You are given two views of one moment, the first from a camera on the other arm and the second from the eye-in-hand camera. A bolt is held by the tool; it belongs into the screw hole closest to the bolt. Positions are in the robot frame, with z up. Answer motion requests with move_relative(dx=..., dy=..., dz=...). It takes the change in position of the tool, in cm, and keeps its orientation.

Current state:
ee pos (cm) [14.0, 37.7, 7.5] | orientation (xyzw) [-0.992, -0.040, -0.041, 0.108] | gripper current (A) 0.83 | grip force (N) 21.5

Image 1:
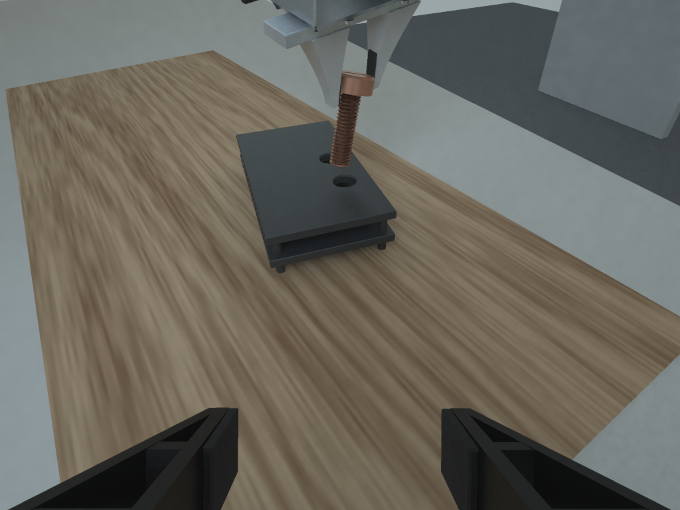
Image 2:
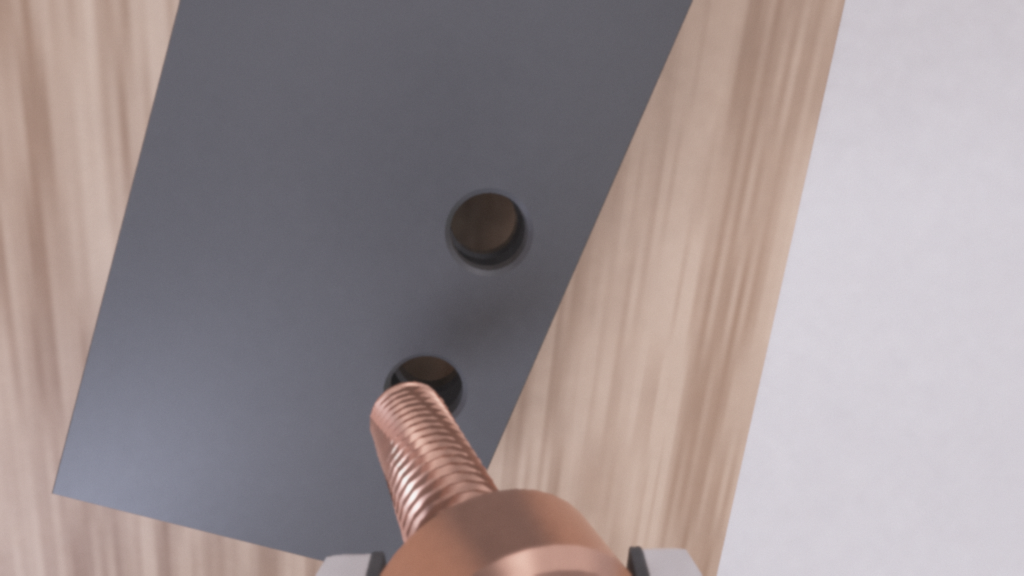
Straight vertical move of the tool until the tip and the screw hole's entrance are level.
move_relative(dx=0.0, dy=0.0, dz=-1.2)
